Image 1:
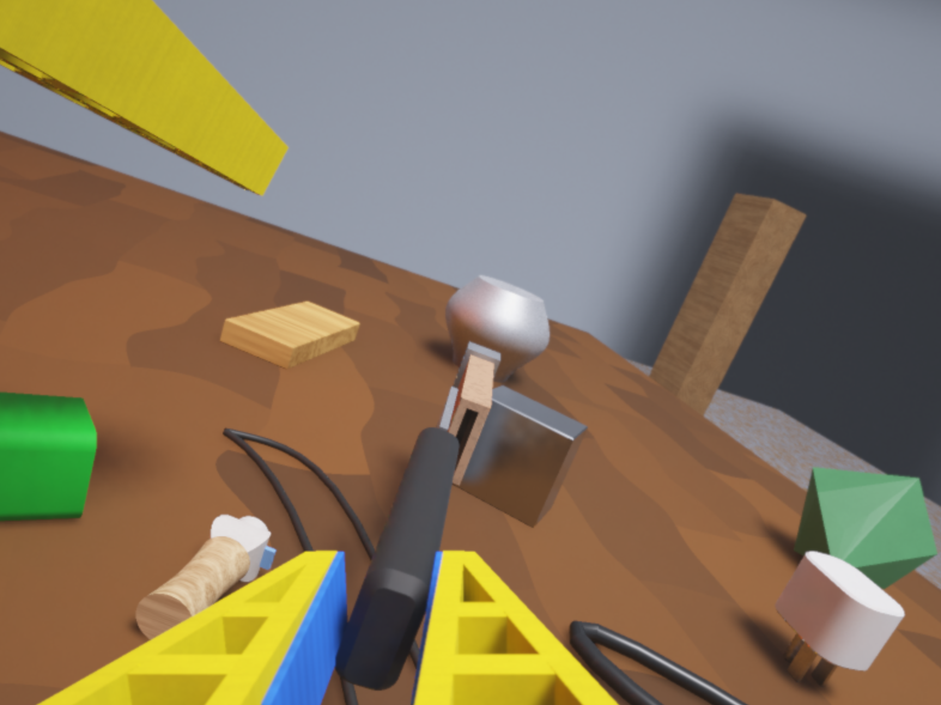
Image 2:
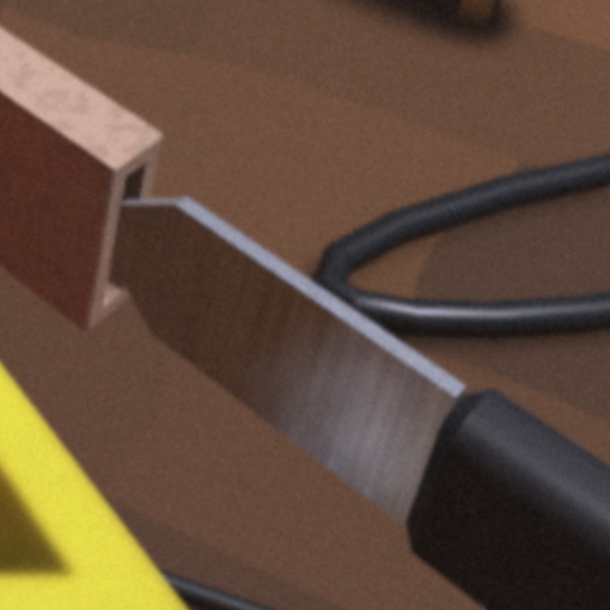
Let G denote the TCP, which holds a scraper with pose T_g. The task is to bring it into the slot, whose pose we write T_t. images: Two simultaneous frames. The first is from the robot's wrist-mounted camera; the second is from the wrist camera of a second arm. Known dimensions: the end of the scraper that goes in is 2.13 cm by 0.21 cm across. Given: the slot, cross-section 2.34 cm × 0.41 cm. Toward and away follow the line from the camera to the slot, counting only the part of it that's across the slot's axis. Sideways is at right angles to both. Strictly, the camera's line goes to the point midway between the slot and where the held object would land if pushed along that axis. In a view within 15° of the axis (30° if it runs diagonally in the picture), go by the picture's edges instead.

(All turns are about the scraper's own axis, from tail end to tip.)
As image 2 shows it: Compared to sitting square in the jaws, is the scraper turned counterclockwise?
No
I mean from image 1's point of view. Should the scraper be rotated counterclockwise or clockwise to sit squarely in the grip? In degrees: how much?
21° counterclockwise
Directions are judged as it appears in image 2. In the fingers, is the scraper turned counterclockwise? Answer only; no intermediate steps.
No
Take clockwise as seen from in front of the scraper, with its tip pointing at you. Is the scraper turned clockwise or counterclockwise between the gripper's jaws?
Counterclockwise
